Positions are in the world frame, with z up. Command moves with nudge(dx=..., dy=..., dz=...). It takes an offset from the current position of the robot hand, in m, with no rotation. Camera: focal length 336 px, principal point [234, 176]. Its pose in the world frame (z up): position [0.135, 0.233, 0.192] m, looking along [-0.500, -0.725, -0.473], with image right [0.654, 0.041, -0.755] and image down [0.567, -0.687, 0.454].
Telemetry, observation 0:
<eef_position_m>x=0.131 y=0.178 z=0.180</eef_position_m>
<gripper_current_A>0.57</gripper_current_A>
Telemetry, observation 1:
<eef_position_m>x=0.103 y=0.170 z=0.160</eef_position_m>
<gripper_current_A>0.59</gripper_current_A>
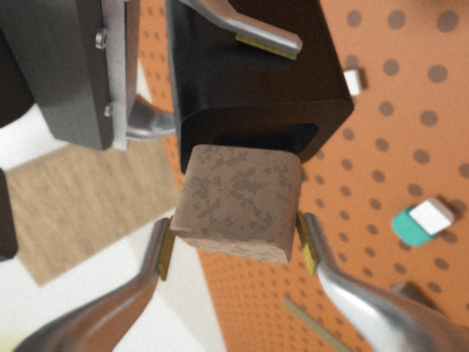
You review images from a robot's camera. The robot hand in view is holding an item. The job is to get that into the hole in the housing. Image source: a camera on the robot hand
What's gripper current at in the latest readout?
0.59 A
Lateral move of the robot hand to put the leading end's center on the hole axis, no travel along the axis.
nudge(dx=-0.001, dy=-0.016, dz=-0.012)
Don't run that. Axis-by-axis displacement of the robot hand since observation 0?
x=-0.028 y=-0.008 z=-0.020
